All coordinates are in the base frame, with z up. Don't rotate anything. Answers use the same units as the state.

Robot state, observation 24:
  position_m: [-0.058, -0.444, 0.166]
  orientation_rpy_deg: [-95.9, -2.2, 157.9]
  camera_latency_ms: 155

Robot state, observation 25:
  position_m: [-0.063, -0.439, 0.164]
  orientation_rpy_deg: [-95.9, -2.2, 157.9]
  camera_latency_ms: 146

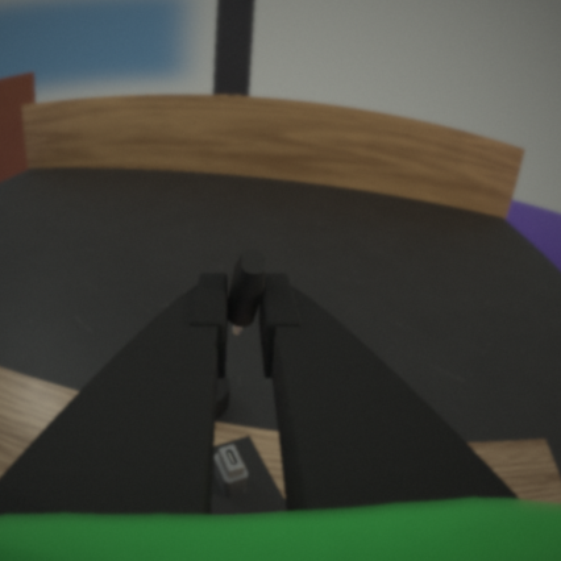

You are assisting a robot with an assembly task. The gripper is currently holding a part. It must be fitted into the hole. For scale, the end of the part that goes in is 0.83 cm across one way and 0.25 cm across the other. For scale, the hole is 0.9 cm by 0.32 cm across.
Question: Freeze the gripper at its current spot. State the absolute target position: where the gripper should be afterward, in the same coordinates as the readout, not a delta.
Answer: [-0.063, -0.439, 0.164]
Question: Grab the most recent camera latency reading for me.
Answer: 146 ms
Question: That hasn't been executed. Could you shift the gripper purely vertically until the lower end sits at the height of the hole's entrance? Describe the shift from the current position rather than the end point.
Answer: [0.000, 0.000, -0.077]
